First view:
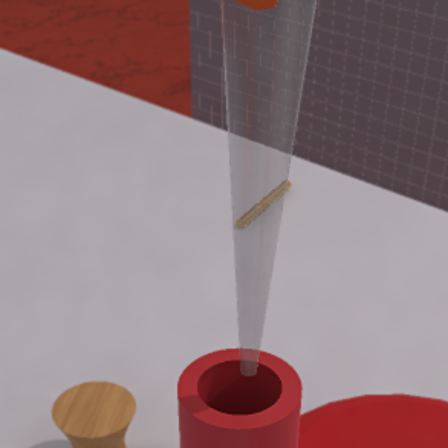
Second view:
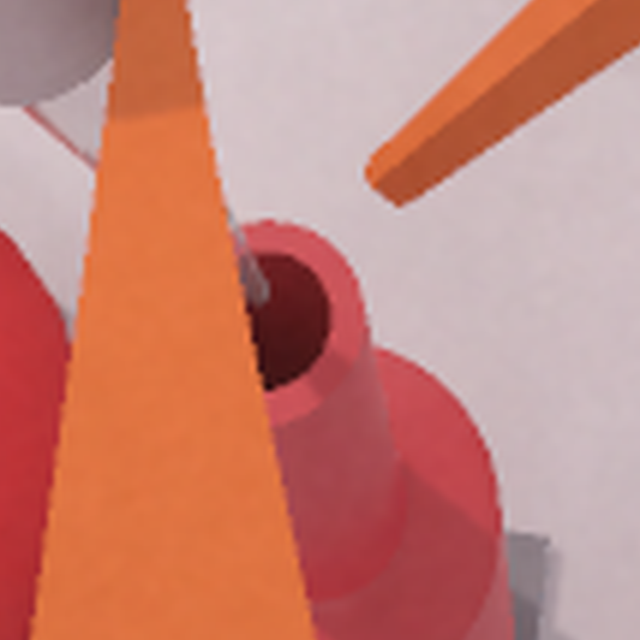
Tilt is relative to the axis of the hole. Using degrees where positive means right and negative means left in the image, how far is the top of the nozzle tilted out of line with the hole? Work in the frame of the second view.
-8.6°
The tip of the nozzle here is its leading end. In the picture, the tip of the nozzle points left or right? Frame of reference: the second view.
right
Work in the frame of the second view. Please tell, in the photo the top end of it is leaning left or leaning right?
left
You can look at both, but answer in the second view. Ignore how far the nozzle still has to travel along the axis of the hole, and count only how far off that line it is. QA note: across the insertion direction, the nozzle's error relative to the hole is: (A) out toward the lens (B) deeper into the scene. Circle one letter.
B
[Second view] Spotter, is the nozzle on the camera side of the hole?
No
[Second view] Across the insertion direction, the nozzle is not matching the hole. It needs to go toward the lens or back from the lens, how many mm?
Toward the lens, 1 mm.
